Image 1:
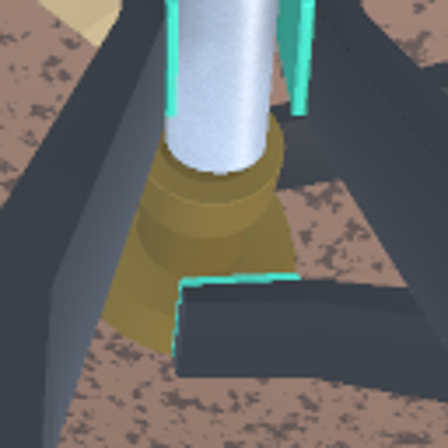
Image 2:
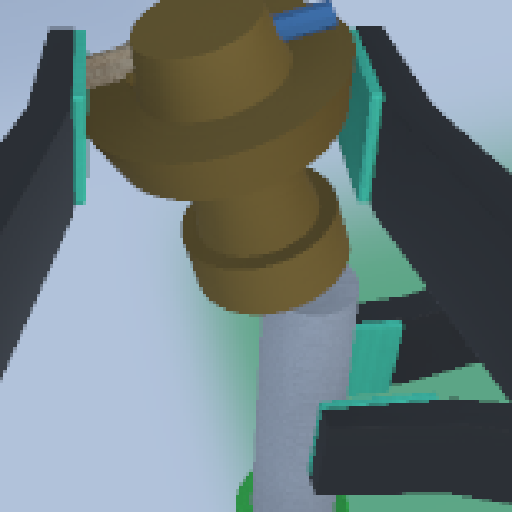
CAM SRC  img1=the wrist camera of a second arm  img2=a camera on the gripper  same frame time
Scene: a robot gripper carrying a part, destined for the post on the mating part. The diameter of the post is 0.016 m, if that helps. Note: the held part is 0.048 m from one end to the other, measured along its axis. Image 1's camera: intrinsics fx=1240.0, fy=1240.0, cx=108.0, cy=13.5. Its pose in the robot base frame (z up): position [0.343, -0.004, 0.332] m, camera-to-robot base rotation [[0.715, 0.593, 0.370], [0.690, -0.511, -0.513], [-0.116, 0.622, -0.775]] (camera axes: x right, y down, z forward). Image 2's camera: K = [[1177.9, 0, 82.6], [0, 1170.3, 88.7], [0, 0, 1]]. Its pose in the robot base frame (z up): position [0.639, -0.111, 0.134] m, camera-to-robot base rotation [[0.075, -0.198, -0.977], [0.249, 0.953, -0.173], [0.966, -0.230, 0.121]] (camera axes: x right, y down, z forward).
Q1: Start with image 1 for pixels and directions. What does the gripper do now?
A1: Swing the part's rear end 5° right and 15° closer to the camera, pivoting on its leading end. Move the part 1 mm right and 7 mm closer to the camera. Then guide it straight on.

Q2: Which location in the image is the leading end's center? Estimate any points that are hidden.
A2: (208, 139)

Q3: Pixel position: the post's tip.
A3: (216, 139)

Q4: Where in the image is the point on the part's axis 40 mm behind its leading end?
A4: (185, 257)

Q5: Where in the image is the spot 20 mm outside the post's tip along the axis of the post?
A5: (210, 230)

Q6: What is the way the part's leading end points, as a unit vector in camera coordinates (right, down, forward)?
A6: [0.05, -0.65, -0.76]

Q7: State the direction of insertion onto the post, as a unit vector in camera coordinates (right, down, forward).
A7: [0.00, -0.83, -0.56]

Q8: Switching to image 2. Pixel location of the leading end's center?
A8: (272, 259)

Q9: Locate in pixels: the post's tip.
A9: (311, 281)

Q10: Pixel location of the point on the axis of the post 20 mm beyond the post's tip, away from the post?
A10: (318, 189)

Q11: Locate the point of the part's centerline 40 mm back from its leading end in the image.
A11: (209, 64)

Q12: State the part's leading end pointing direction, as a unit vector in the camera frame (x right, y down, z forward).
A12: [0.31, 0.80, 0.51]

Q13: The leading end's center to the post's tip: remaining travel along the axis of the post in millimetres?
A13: 6 mm

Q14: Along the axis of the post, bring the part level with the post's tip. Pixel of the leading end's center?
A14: (271, 284)

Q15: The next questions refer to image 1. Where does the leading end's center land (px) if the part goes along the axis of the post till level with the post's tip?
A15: (209, 113)

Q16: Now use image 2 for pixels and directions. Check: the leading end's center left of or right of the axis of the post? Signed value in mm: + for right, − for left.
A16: -7

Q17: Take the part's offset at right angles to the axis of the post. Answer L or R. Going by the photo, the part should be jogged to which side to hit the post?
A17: R
